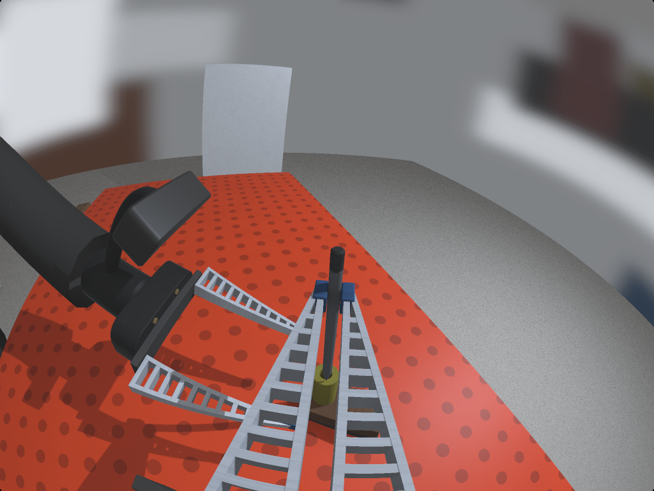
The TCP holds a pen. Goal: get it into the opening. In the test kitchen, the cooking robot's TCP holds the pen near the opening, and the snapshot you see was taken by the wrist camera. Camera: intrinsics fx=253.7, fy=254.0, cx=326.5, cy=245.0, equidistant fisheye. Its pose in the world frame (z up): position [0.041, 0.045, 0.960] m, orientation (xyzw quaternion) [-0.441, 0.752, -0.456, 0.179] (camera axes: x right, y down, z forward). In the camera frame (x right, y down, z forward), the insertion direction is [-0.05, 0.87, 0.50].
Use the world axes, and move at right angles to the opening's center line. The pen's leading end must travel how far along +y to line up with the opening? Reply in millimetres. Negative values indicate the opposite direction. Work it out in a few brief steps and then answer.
Move right ≈ -0.8 mm, along [-0.61, -0.78, 0.09]
Move to the far side ≈ 7.0 mm, along [0.79, -0.62, -0.02]
y: -0.8 × -0.78 + 7.0 × -0.62 = -3.7 mm
Answer: -3.7
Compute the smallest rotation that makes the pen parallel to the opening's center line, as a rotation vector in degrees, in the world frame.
[0, 0, 0]
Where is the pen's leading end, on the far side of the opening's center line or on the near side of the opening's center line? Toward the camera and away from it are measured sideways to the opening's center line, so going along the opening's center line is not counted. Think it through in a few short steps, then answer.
Leading end at (326, 380), opening at (325, 373)
Gap along the axis ≈ 1.3 mm
Pushed straight in, it lands at (326, 380)
Its miss has a component of 6.7 px to the near side
Scale that way ≈ 0.96 px/mm
Offset = 6.7 / 0.96 = 7.0 mm
Answer: near side
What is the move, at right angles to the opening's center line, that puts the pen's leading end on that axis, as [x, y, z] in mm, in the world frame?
[6.0, -3.7, -0.2]
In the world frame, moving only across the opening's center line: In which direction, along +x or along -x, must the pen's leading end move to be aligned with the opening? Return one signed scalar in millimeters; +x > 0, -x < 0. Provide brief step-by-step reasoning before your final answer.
Move right ≈ -0.8 mm, along [-0.61, -0.78, 0.09]
Move to the far side ≈ 7.0 mm, along [0.79, -0.62, -0.02]
x: -0.8 × -0.61 + 7.0 × 0.79 = 6.0 mm
Answer: 6.0
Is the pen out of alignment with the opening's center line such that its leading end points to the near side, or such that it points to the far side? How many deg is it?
0°
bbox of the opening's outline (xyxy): [319, 368, 332, 379]
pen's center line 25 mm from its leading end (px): (327, 364)
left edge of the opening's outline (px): (319, 373)
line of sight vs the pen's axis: 30°
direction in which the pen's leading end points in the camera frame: [-0.05, 0.87, 0.50]
